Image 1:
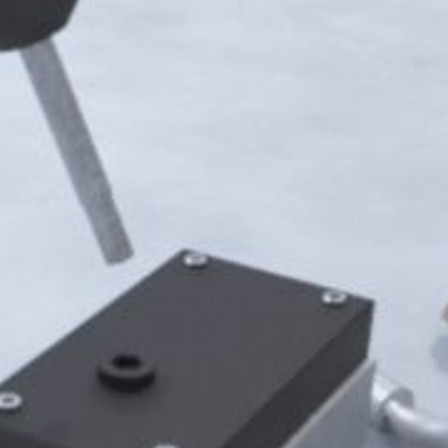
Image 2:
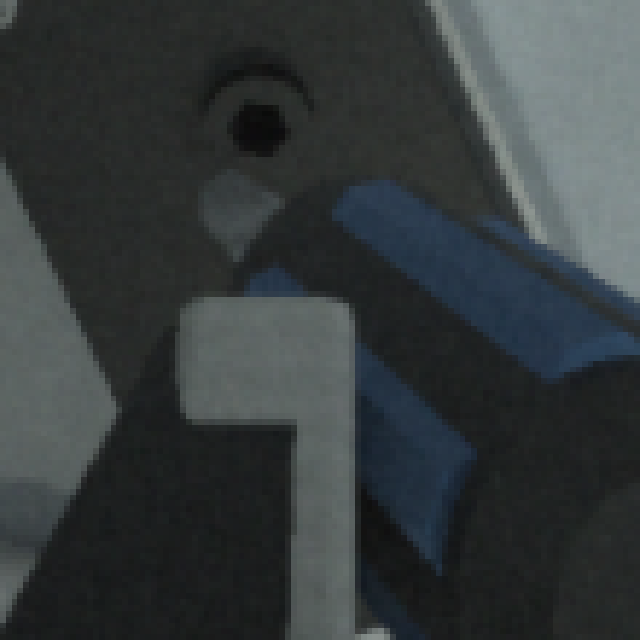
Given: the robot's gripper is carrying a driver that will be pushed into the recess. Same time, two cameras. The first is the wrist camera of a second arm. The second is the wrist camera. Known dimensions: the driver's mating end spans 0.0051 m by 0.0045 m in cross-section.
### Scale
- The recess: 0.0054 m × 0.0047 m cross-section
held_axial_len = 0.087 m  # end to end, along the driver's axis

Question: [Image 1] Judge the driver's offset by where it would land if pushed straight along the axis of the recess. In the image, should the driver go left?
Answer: No
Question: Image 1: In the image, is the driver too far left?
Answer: Yes
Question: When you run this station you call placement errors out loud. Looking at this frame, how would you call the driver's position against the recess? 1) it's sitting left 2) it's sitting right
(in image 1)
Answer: 1
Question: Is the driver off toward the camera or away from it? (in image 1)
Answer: toward
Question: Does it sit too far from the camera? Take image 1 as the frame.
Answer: No.
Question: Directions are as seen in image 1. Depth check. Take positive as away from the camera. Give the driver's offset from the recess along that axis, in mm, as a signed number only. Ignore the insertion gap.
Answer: -3.4
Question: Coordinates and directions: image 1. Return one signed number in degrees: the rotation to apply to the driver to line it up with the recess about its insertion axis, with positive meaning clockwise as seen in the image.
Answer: -22.7
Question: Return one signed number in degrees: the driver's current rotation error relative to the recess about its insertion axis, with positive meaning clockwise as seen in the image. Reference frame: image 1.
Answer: 22.7
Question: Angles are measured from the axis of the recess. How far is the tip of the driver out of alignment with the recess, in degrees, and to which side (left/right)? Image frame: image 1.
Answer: 22.7 degrees, right
